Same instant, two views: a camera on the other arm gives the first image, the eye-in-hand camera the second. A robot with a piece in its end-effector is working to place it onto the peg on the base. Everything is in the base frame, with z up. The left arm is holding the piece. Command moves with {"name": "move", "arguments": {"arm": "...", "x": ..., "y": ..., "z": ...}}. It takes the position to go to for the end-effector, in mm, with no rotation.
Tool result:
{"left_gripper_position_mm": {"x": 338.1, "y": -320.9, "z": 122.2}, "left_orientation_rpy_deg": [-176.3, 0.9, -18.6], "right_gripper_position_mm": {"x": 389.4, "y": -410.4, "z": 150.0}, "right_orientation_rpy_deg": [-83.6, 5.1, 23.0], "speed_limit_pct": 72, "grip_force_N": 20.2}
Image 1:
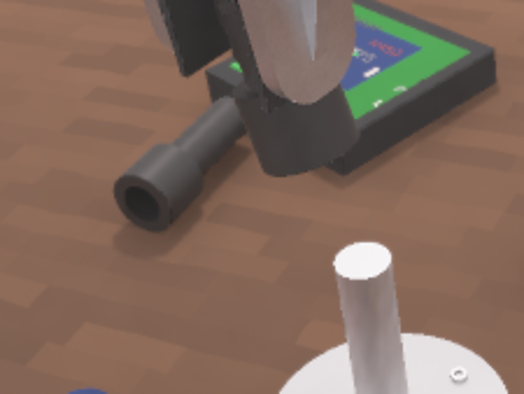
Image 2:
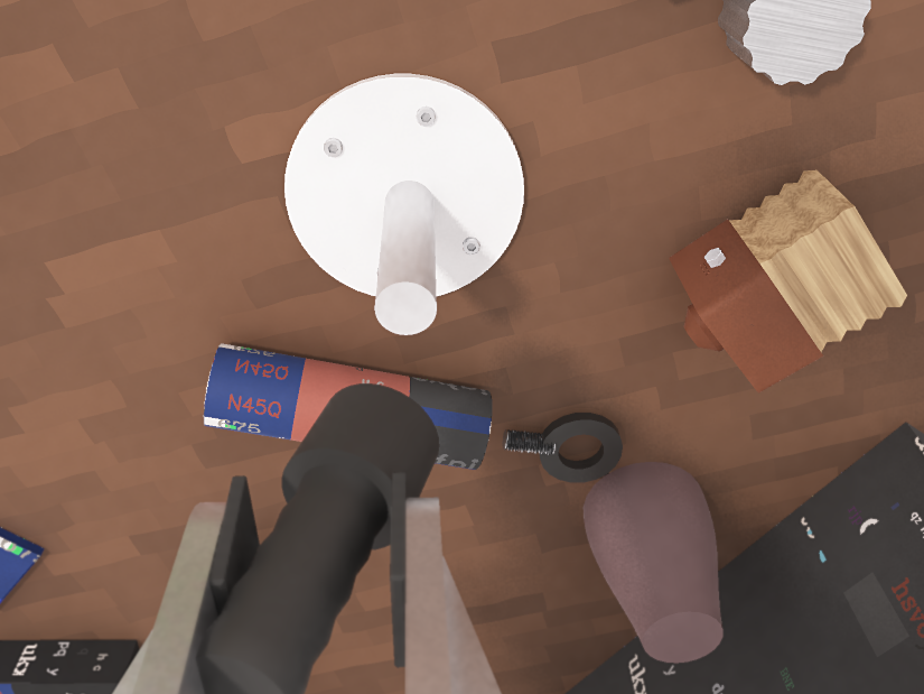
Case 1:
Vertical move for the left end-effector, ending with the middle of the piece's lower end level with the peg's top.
{"name": "move", "arguments": {"arm": "left", "x": 338.1, "y": -320.9, "z": 94.0}}

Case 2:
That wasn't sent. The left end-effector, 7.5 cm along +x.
{"name": "move", "arguments": {"arm": "left", "x": 413.1, "y": -320.9, "z": 122.2}}
